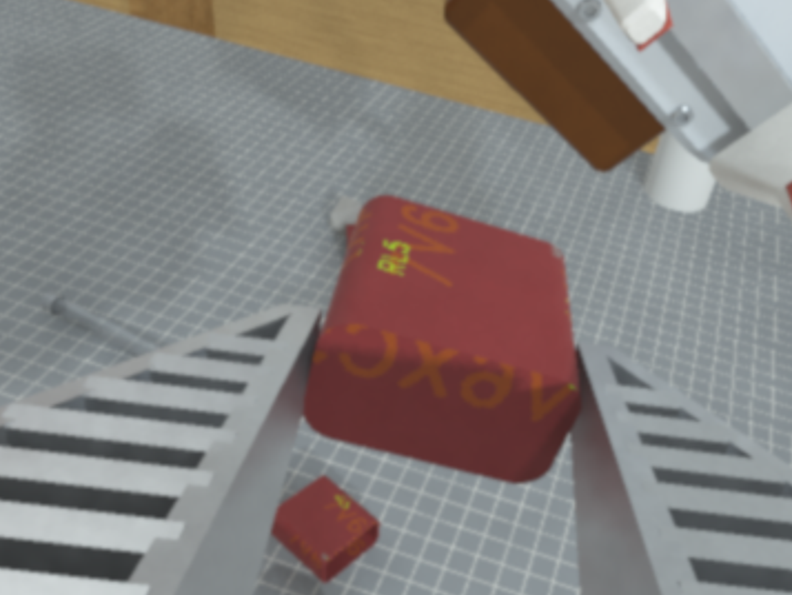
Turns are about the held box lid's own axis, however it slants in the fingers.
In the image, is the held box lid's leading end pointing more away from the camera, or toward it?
away
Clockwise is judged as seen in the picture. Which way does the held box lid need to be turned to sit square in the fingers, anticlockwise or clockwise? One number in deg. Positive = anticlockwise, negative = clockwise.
9.5
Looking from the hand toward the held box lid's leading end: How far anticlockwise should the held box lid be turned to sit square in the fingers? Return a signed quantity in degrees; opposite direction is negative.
9.5
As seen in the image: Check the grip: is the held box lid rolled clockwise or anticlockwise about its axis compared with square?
clockwise
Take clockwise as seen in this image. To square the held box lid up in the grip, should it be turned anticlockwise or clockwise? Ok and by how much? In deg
9.5 deg anticlockwise
